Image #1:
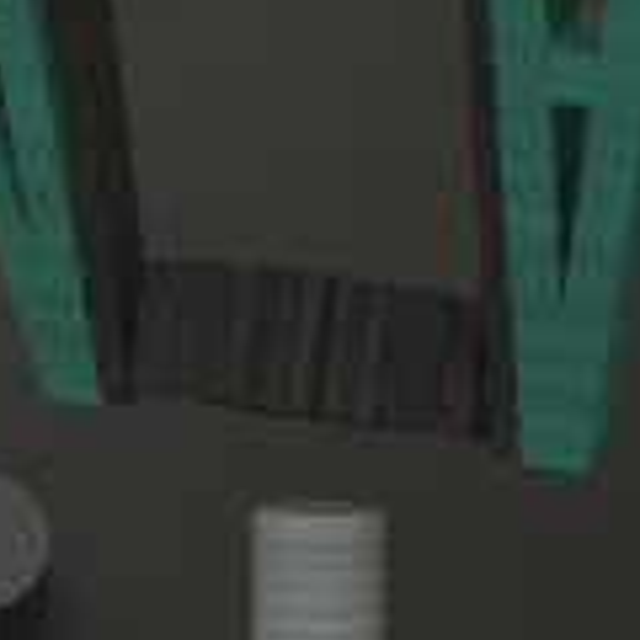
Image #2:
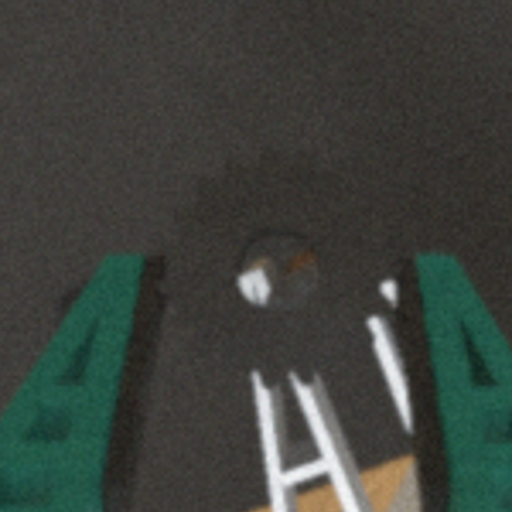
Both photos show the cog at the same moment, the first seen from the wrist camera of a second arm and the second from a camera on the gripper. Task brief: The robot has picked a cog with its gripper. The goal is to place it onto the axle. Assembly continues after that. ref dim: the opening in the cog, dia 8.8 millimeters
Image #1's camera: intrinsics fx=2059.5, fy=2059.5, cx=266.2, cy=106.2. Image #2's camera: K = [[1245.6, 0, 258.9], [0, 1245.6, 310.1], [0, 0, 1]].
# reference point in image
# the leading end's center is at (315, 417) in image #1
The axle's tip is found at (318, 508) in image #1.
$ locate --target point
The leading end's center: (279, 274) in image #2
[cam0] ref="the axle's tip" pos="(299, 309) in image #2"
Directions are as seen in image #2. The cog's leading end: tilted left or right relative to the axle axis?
Left
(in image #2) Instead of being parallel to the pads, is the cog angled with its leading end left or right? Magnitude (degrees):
0.0°
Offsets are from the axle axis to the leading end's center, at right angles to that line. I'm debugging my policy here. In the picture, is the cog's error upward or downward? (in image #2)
Upward
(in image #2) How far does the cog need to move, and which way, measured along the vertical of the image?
4.4 mm toward the bottom
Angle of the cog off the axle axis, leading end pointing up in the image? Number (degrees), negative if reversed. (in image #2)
-7.6
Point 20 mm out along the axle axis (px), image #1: (317, 199)
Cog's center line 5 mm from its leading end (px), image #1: (326, 343)
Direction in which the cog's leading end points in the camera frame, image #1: [-0.14, 0.98, -0.17]
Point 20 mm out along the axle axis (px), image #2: (280, 327)
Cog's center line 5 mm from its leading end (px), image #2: (278, 270)
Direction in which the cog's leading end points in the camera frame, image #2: [0.03, 0.04, 1.00]
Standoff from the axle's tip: 5.5 mm
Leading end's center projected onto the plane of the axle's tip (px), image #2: (284, 271)
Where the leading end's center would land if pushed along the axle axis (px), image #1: (316, 500)
